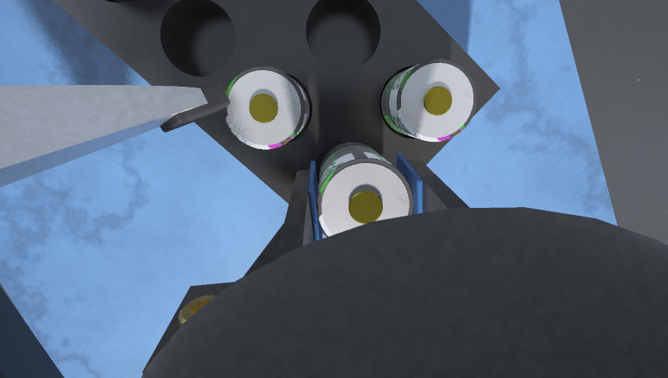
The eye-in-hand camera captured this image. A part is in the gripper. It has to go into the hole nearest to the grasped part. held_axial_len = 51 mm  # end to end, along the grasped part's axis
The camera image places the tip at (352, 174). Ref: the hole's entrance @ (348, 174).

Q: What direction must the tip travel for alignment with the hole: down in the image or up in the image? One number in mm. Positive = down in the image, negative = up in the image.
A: 0.8

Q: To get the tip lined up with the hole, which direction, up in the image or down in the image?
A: Down

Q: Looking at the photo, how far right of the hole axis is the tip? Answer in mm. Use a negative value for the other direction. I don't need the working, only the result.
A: 1.3
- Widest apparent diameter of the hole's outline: 69 px
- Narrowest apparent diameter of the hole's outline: 68 px
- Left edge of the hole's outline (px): (313, 174)
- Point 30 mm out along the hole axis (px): (353, 189)
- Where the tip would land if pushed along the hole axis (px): (351, 172)
